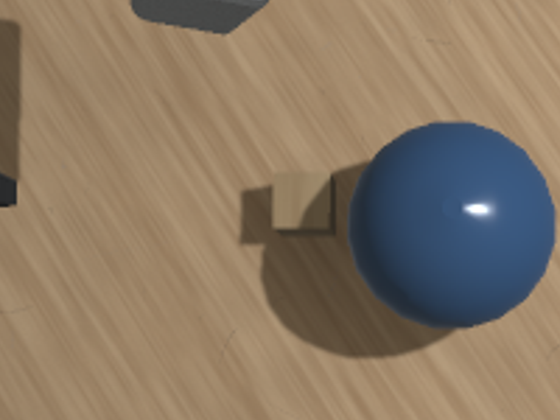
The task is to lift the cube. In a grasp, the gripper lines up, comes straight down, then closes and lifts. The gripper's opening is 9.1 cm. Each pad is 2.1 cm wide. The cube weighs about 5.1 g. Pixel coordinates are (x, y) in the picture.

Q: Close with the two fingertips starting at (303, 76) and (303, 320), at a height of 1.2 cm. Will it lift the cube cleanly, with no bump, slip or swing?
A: Yes
